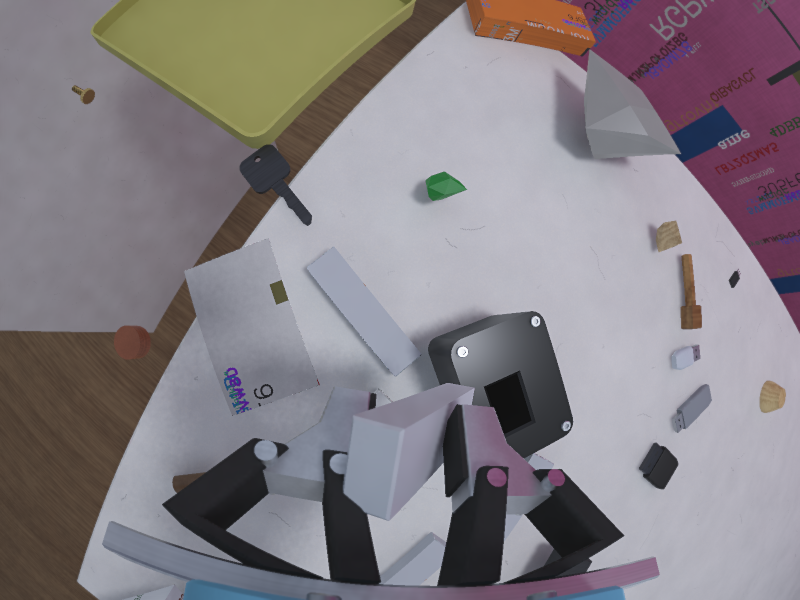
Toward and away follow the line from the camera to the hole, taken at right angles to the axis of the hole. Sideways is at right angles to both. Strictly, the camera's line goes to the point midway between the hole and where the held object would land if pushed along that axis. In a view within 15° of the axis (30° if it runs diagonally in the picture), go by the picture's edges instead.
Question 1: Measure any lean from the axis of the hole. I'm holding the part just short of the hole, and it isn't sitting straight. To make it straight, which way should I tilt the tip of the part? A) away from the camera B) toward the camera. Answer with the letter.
B
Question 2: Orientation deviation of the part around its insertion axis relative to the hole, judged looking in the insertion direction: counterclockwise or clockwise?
clockwise
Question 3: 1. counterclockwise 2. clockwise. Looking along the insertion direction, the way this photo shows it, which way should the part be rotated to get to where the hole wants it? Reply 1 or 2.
1
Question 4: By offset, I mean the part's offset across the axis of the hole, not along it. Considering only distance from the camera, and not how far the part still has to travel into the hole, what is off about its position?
It is too close to the camera
